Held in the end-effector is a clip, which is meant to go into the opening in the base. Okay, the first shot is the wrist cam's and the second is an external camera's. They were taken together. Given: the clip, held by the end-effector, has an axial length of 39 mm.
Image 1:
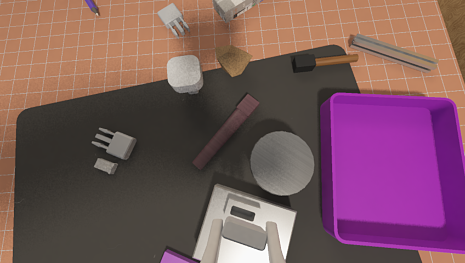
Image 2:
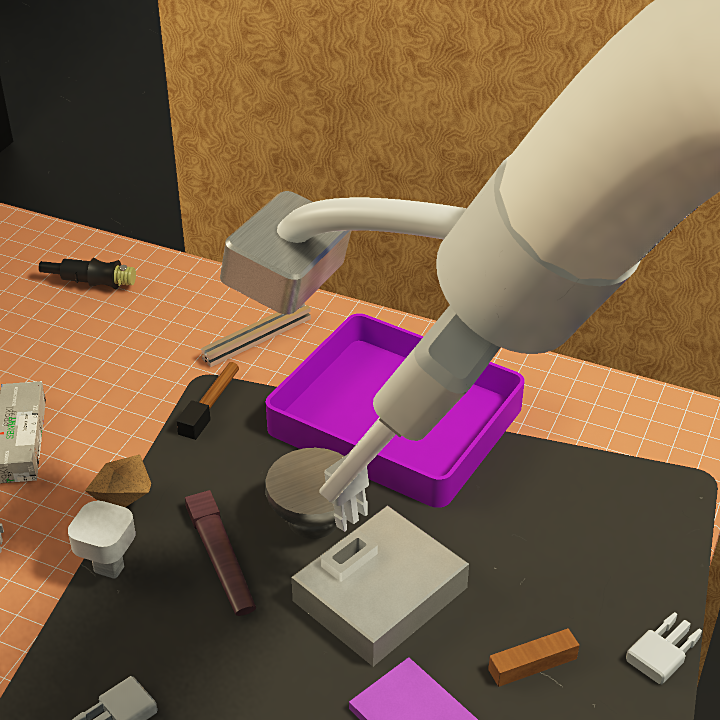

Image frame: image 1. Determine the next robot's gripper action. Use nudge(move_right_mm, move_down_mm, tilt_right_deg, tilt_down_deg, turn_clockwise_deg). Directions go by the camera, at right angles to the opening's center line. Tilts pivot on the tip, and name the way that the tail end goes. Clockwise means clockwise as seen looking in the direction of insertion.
nudge(0.8, -2.3, -2, 7, 0)
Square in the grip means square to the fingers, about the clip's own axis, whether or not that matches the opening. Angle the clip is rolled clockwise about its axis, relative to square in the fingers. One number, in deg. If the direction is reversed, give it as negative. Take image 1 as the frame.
15
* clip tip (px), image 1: x=241, y=224
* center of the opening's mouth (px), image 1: x=242, y=213
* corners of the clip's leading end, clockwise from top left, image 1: x=231, y=216, x=254, y=224, x=252, y=233, x=228, y=225
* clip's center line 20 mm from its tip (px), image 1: x=243, y=229
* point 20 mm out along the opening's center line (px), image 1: x=242, y=219
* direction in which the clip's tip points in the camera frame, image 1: [0.00, 0.32, 0.95]
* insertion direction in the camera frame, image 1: [0.04, 0.20, 0.98]
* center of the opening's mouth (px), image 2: x=349, y=550
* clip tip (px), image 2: x=352, y=520
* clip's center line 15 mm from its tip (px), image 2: x=349, y=498
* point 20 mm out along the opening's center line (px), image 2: x=349, y=525
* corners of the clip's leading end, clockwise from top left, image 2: x=336, y=526, x=359, y=509, x=368, y=514, x=344, y=531
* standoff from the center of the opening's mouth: 25.6 mm
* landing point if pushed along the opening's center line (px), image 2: x=352, y=553
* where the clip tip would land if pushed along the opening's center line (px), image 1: x=241, y=216
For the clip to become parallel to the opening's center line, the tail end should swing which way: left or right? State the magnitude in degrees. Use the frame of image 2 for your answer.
right, 5°
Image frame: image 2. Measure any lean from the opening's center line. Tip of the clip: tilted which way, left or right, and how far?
5° to the right
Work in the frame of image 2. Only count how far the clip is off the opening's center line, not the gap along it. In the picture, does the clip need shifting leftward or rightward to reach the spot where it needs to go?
It needs shifting leftward.
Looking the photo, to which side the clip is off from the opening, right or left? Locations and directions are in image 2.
Right
